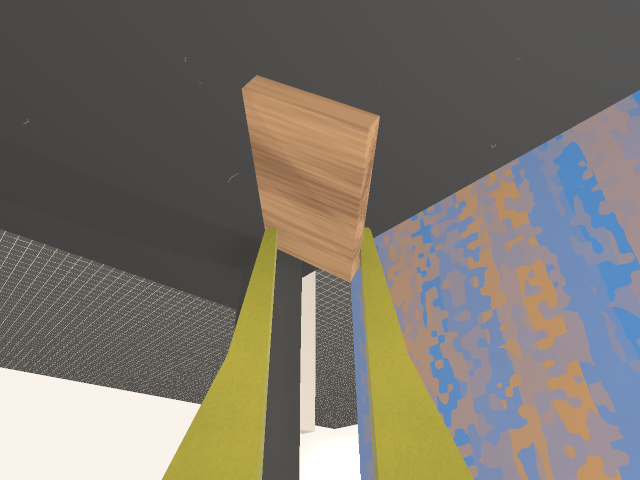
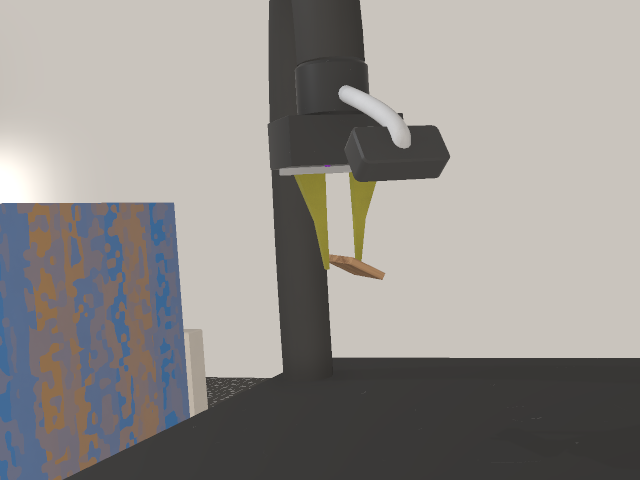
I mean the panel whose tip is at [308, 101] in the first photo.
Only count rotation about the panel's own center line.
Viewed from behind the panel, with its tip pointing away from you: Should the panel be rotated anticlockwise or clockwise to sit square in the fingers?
clockwise
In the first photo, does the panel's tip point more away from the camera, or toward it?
toward
